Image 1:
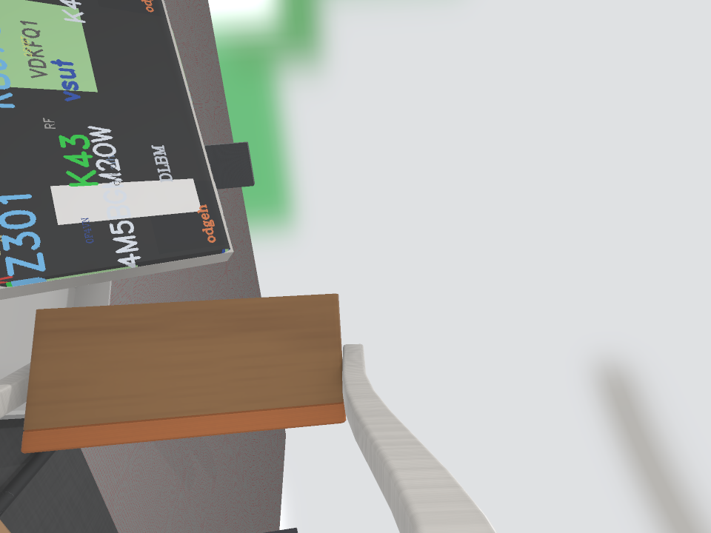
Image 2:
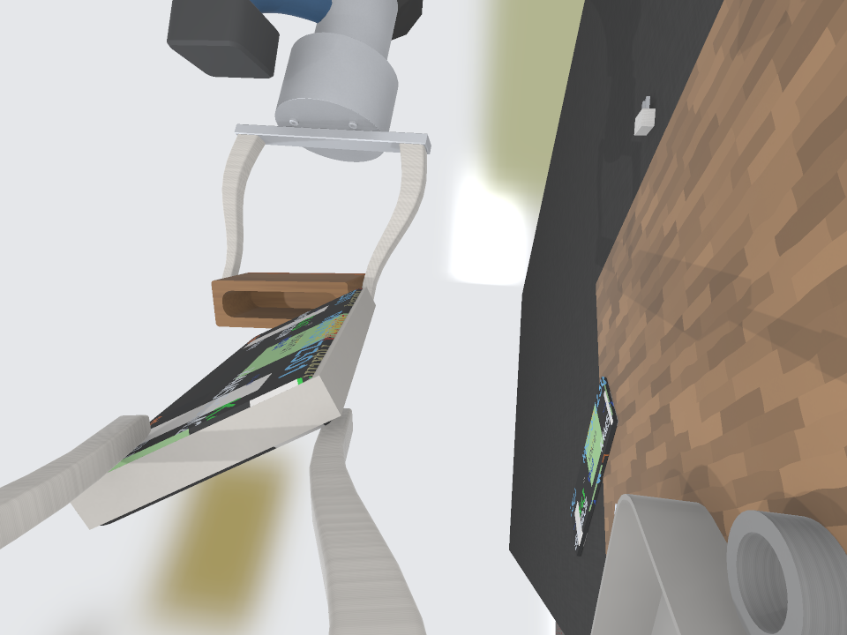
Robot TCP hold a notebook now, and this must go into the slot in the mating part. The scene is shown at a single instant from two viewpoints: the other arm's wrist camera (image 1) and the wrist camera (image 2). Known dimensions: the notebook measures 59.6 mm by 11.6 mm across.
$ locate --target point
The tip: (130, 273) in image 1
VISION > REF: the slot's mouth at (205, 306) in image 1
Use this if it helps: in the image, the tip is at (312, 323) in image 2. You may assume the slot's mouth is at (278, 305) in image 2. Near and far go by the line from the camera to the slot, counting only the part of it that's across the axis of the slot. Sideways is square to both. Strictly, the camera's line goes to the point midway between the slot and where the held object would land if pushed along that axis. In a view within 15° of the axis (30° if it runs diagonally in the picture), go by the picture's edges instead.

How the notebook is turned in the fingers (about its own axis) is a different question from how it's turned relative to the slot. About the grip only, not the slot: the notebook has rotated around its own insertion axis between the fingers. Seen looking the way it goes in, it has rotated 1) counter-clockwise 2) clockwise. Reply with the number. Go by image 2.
1

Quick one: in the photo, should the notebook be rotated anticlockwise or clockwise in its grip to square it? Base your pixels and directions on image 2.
It should be rotated clockwise in its grip.

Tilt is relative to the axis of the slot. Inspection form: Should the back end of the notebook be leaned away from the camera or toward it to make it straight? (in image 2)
The back end should be leaned 13° away from the camera.

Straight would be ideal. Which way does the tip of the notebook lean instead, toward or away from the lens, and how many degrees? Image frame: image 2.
Away from the lens, 13°

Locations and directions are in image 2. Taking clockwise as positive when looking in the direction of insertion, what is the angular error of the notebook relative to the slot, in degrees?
-24°

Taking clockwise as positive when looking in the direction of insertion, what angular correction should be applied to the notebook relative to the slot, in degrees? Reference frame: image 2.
24°

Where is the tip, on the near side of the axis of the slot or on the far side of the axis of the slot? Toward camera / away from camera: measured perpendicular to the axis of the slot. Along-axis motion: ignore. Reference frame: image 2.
Near side

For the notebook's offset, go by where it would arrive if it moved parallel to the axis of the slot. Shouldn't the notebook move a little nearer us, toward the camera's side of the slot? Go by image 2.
No

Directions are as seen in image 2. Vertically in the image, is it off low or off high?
Low

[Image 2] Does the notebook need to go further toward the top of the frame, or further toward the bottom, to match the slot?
Further toward the top
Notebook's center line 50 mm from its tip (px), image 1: (95, 120)
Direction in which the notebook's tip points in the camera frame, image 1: [0.31, 0.93, -0.17]
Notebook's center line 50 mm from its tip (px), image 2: (284, 356)
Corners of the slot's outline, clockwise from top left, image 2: (221, 290), (337, 292), (339, 320), (224, 317)
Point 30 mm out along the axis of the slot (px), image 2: (243, 319)
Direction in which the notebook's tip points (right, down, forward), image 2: [-0.04, -0.20, 0.98]
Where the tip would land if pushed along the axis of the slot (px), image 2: (322, 318)
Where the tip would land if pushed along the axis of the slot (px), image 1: (128, 313)

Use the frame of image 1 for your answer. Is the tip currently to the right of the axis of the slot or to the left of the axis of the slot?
Left

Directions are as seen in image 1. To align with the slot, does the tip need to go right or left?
Right
